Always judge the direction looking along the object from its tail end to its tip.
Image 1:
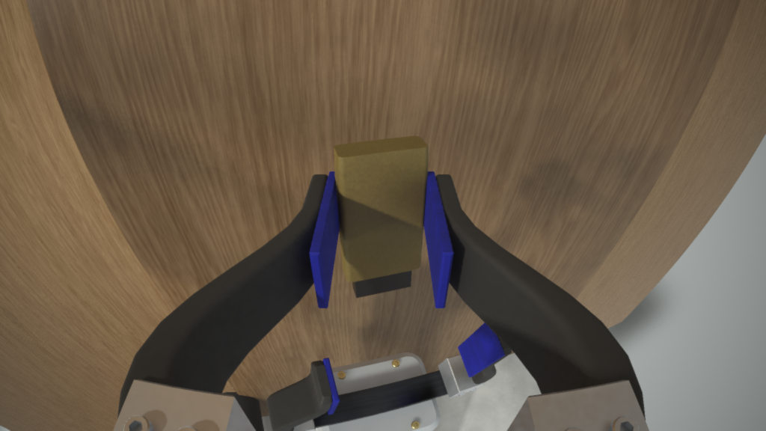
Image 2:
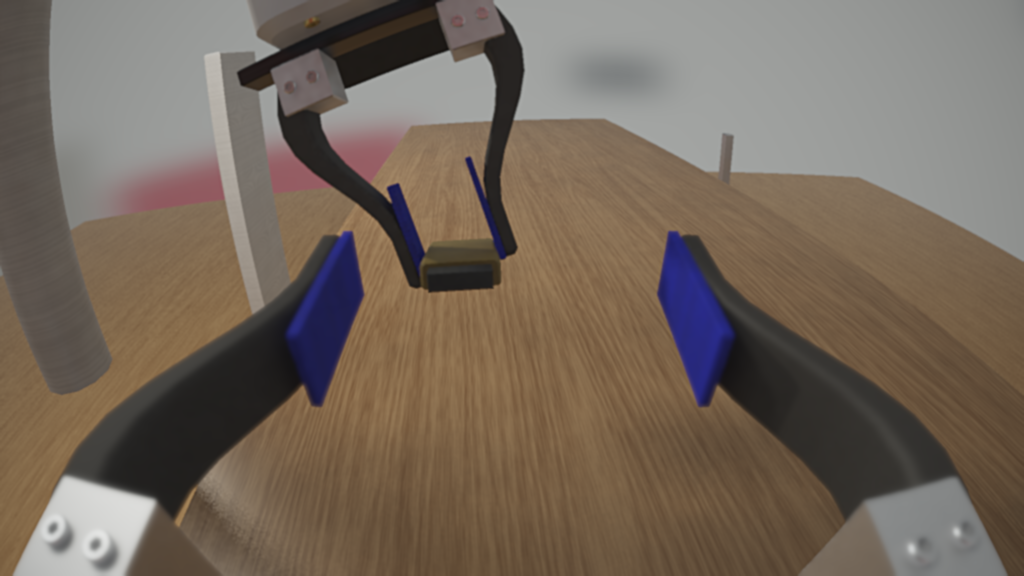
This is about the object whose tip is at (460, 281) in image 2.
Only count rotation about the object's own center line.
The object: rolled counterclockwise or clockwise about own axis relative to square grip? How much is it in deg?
16° counterclockwise

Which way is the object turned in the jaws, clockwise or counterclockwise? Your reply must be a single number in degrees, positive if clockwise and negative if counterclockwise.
-16
